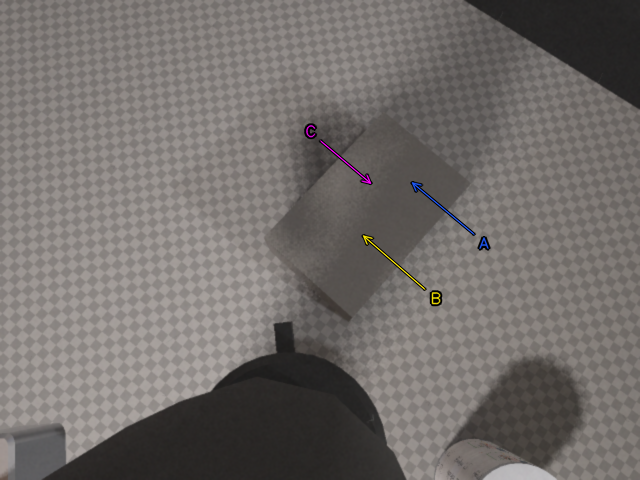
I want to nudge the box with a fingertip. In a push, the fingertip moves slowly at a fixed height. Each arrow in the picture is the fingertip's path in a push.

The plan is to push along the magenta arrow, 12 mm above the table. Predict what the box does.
It slides, and turns clockwise by about 20° (seen from above).
